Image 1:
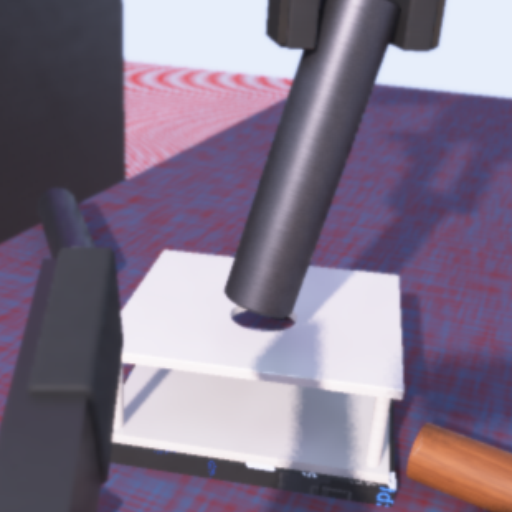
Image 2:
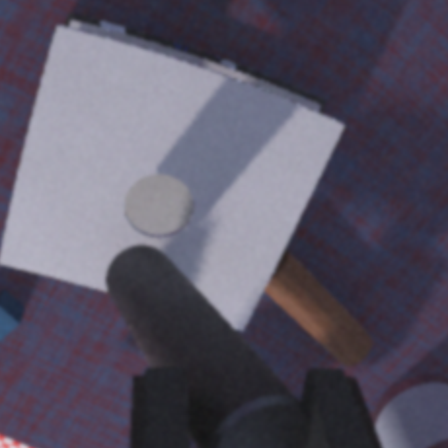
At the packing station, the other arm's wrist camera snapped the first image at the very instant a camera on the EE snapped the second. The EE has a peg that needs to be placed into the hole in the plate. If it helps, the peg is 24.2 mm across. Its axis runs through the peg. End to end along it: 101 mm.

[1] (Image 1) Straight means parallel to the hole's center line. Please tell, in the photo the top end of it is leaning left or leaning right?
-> right

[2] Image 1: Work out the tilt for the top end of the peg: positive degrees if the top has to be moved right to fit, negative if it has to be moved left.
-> -15°

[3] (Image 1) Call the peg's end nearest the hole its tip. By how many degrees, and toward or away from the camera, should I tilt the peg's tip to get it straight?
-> 10 degrees, away from the camera.

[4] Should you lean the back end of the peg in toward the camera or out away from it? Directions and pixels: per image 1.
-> toward

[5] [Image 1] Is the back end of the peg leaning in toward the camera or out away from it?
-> away

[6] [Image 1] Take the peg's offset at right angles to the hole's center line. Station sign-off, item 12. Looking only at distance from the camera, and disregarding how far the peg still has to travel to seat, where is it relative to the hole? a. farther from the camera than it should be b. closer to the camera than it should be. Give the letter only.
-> b

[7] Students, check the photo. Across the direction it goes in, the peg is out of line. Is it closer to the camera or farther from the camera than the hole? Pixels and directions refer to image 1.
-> Closer

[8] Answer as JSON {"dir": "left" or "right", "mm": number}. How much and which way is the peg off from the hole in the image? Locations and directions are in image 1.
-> {"dir": "left", "mm": 2.7}

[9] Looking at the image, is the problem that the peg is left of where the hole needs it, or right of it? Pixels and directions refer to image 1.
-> It's left of it.
